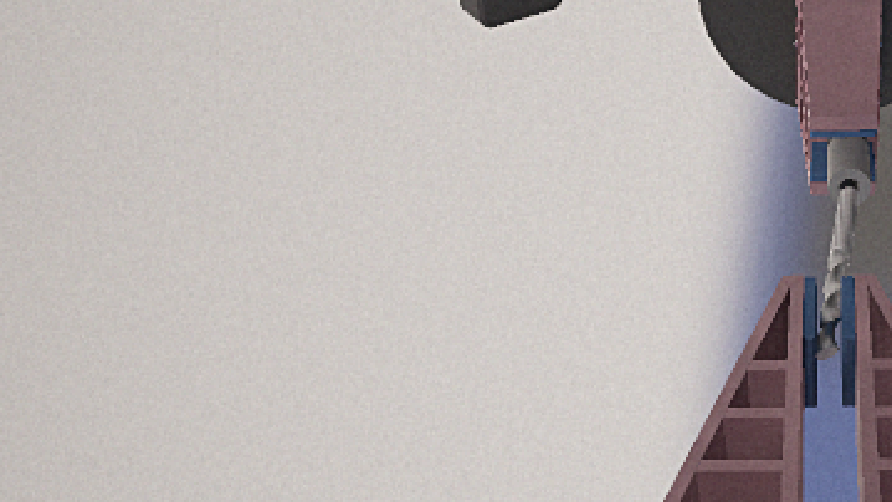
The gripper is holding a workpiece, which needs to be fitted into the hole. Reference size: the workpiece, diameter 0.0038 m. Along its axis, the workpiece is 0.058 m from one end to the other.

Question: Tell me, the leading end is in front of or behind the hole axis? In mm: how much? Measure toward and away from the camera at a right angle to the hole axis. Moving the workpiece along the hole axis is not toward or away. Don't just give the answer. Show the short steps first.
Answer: Leading end at (849,195), hole at (849,187)
Gap along the axis ≈ 8.4 mm
Pushed straight in, it lands at (848,173)
Its miss has a component of 14.1 px toward the viewer
Scale that way ≈ 4.31 px/mm
Offset = 14.1 / 4.31 = 3.3 mm
Final answer: In front, 3.3 mm
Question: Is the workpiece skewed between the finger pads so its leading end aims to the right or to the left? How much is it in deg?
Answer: Right, 5°
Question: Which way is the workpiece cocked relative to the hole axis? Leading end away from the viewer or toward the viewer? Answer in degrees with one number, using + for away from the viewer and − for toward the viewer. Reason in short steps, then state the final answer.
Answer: Leading end at (849,195)
50 mm back along its center line: (829,327)
If it were straight, that would be at (855,363)
The difference has a component of 34.8 px toward the viewer
At about 5.05 px/mm, that's 34.8 / 5.05 = 6.9 mm
Its back end leans asin(6.9 / 50) = 8° that way, so its leading end points away from the viewer
Final answer: 8
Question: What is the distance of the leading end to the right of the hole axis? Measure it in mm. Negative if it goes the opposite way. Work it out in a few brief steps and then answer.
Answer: Leading end at (849,195), hole at (849,187)
Gap along the axis ≈ 8.4 mm
Pushed straight in, it lands at (848,173)
Its miss has a component of 0.4 px to the left
Scale that way ≈ 5.01 px/mm
Offset = 0.4 / 5.01 = 0.1 mm
Final answer: -0.1
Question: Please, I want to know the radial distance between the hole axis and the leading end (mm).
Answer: 3.3 mm
